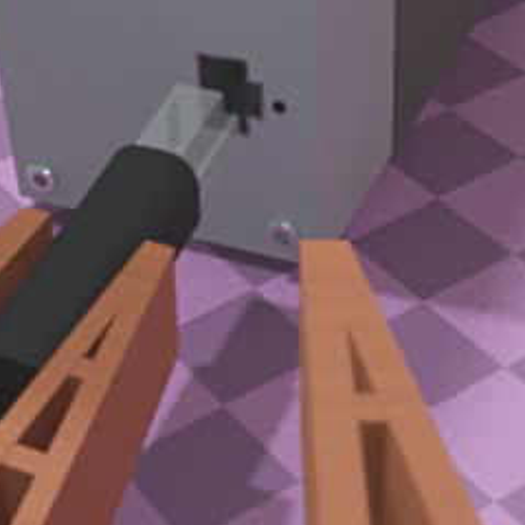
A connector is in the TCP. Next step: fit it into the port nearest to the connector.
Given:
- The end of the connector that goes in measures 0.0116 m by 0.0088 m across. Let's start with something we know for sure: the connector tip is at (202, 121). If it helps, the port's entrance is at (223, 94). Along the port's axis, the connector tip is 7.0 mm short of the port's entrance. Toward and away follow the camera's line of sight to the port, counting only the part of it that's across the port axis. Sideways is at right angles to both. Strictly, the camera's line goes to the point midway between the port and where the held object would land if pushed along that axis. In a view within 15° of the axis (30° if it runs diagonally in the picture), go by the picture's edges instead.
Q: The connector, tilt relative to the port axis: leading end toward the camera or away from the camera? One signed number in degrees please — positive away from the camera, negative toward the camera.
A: 0
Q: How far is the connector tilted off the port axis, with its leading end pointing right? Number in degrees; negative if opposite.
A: -3
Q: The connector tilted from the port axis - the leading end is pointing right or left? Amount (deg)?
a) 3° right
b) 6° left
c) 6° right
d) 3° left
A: d
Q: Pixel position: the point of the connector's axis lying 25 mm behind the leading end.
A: (126, 235)
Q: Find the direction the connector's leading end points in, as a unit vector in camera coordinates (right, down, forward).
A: [0.39, -0.64, 0.67]
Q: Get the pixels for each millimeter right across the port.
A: 7.2
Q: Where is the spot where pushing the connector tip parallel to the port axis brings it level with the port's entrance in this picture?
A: (223, 94)
